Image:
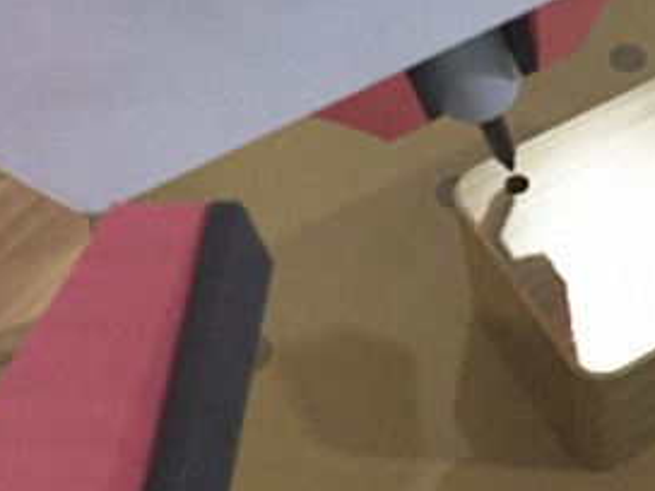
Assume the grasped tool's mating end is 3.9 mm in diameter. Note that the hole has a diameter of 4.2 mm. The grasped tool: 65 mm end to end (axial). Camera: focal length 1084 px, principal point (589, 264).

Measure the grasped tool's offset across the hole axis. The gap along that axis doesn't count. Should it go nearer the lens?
Yes
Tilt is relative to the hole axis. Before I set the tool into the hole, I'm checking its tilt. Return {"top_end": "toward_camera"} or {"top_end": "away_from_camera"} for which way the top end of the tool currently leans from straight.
{"top_end": "toward_camera"}
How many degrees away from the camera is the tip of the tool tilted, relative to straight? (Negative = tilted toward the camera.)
4°
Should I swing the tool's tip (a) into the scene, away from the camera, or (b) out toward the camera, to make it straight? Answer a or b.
b
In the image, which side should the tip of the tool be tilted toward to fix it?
Left
